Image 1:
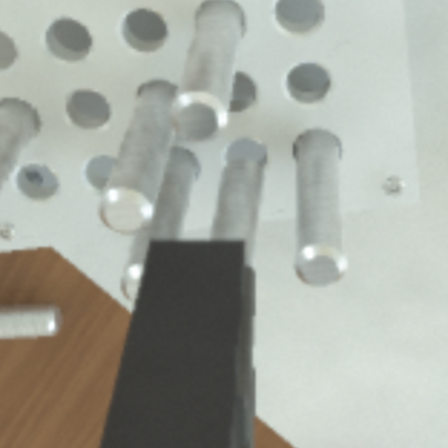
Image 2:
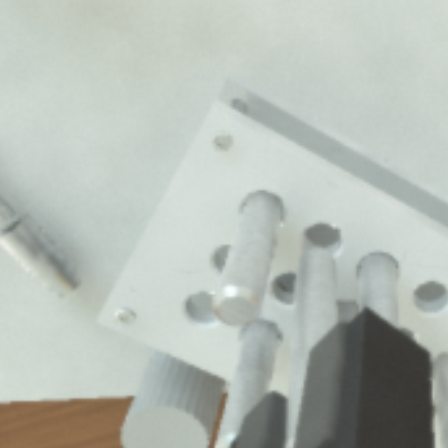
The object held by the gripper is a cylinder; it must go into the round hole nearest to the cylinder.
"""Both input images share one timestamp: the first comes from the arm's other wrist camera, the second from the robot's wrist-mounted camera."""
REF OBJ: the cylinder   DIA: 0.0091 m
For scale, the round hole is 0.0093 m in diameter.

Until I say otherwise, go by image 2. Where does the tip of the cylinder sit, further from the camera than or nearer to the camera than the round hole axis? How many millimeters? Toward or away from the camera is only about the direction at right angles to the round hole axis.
1.2 mm further
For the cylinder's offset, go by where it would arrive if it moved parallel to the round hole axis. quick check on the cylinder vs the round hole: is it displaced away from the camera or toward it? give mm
away from the camera, 1.2 mm
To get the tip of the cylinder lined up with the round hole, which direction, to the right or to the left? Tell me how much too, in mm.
0.7 mm right
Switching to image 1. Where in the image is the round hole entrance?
[246, 159]
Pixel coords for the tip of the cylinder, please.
[243, 174]
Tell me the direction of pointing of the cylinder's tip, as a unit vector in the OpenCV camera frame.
[0.01, -0.55, 0.84]
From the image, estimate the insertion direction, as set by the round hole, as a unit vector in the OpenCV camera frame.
[-0.02, -0.51, 0.86]
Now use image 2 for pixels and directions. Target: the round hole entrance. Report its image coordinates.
[321, 242]
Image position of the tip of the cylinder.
[316, 263]
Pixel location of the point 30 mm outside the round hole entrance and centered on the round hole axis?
[314, 305]
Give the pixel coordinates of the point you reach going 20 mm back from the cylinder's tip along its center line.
[315, 306]
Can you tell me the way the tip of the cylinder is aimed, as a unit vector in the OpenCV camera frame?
[-0.12, -0.46, 0.88]
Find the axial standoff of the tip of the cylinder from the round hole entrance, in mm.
9.2
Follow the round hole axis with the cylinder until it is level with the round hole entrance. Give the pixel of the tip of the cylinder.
[318, 245]
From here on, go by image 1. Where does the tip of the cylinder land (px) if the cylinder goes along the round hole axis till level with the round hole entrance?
[246, 153]
